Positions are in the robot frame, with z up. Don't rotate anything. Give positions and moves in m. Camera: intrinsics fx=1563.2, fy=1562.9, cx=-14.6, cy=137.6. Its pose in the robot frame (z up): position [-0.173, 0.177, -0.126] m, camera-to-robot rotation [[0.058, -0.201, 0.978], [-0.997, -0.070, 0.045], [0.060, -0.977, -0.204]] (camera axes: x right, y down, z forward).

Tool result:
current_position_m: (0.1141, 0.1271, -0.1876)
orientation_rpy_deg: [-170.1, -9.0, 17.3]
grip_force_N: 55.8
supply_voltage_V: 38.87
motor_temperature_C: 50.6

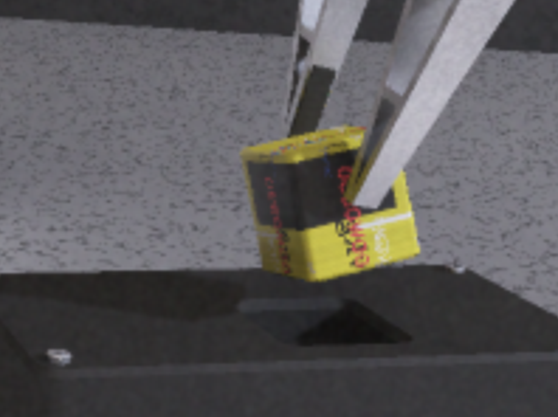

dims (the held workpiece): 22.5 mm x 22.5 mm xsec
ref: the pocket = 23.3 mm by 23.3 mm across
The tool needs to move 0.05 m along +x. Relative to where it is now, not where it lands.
(0.0500, 0.0000, 0.0000)

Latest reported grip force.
55.8 N
